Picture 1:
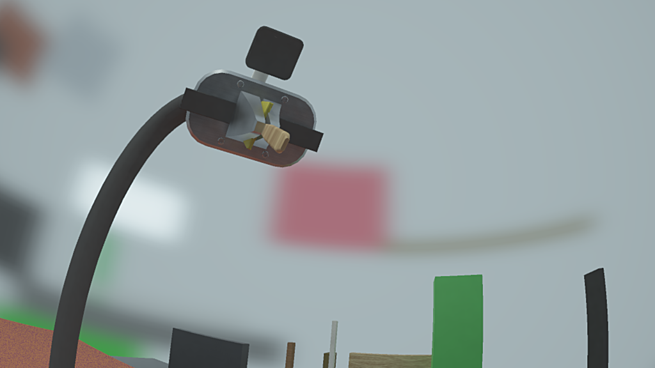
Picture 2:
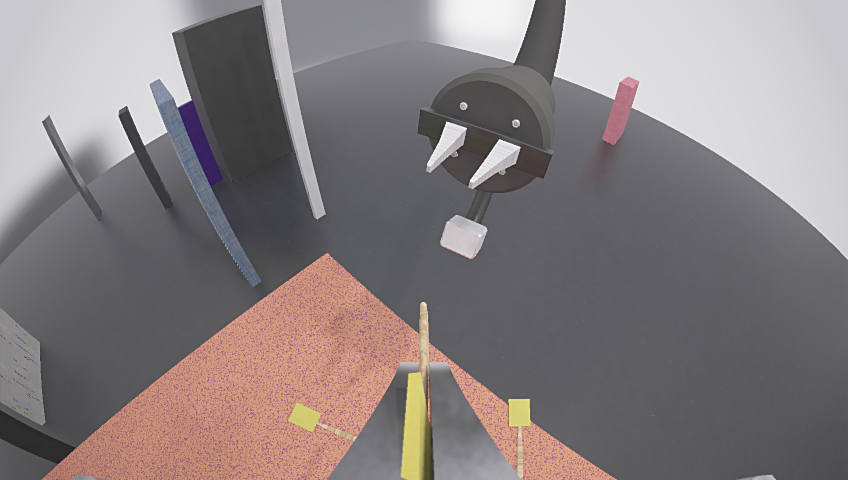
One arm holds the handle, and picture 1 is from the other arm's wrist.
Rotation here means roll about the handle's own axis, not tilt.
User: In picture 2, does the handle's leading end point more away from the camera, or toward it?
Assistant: away
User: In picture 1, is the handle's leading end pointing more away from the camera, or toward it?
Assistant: toward
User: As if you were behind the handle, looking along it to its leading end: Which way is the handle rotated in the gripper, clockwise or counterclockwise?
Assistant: counterclockwise
